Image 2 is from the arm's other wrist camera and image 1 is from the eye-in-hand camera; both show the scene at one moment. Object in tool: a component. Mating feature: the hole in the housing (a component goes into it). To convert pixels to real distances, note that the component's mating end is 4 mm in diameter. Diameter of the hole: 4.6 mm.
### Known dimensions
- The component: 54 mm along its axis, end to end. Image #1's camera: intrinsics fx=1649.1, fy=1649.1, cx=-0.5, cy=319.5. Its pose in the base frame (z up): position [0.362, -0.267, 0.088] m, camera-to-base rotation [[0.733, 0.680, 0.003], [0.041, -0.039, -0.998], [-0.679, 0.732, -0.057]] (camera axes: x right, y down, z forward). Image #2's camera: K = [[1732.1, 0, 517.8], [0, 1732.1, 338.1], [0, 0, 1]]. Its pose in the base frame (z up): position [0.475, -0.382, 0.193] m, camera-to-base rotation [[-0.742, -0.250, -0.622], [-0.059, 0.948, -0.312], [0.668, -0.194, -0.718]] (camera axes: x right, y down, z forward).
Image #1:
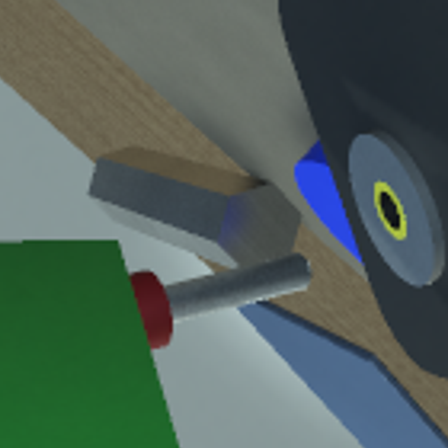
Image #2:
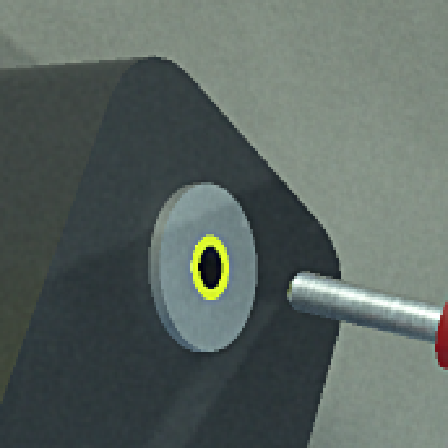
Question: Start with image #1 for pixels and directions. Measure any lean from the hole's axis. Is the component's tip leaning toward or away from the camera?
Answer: It's leaning away from the camera.
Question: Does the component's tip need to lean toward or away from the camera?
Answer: It needs to lean toward the camera.
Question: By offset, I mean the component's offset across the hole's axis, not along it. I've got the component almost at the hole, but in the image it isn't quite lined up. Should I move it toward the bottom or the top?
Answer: top
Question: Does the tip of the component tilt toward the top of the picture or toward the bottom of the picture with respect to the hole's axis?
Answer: down
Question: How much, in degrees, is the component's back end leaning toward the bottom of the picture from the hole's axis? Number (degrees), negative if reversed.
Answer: -7
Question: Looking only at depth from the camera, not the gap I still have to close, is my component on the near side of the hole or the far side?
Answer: It's on the near side.
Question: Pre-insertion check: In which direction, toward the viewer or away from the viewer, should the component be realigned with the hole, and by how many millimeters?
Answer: Away from the viewer, 3.4 mm
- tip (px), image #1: (304, 269)
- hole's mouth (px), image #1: (390, 210)
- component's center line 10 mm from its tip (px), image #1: (222, 290)
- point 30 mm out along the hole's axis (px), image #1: (142, 313)
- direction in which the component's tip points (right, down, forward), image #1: [0.92, -0.23, 0.31]
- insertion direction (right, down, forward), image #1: [0.92, -0.38, 0.13]
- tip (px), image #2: (295, 289)
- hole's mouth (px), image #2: (210, 267)
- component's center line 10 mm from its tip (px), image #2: (382, 310)
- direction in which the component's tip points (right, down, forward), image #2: [-0.91, -0.22, 0.34]
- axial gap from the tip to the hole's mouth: 12.6 mm
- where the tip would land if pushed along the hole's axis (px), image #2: (192, 290)
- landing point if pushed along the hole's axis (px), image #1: (409, 225)
